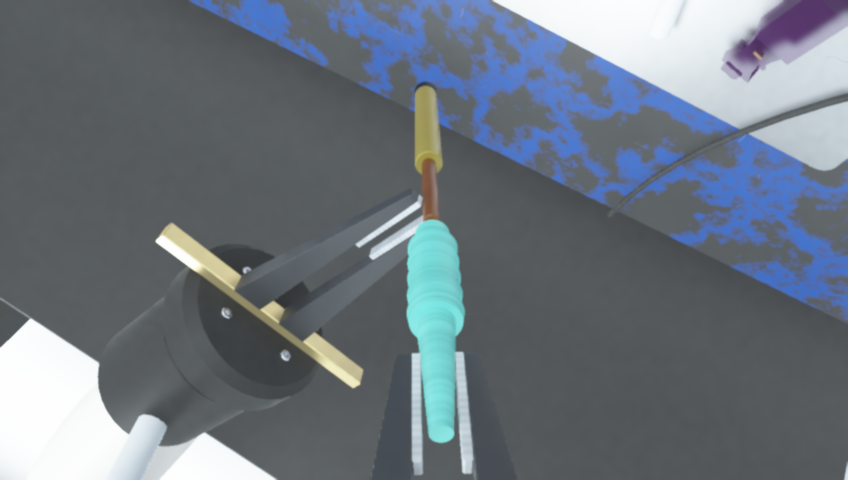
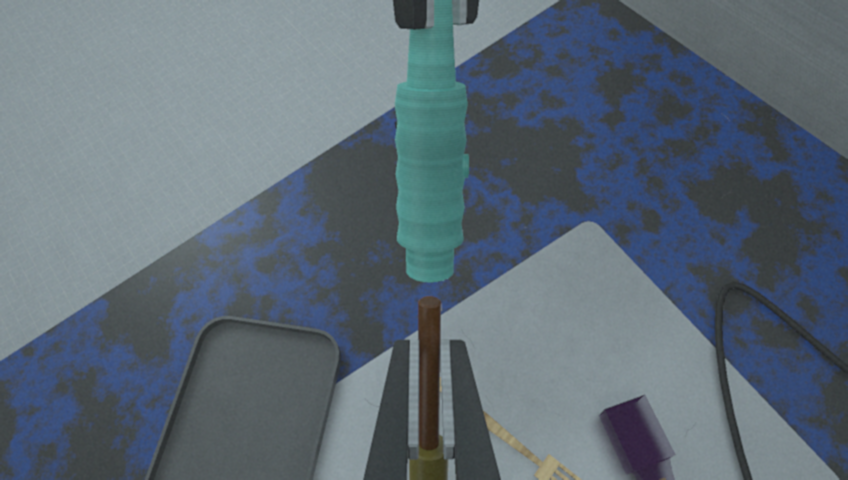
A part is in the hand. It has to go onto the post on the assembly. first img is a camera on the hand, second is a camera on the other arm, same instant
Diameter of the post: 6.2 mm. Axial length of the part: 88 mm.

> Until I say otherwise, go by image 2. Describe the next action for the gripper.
It's lined up and straight, so push it straight on.
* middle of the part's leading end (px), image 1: [432, 234]
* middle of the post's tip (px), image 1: [431, 222]
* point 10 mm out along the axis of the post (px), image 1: [432, 236]
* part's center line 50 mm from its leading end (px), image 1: [436, 327]
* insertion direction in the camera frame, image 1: [-0.01, -0.54, 0.84]
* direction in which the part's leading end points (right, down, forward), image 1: [-0.01, -0.54, 0.84]
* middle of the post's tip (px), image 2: [429, 300]
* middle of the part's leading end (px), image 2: [429, 271]
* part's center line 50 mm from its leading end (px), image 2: [431, 76]
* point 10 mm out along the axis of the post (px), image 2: [429, 266]
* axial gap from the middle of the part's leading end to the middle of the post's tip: 9 mm
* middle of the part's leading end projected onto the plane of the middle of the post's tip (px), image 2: [429, 300]
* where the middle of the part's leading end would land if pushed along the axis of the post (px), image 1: [431, 222]
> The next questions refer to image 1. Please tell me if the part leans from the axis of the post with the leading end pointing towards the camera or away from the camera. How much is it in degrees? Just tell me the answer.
0°
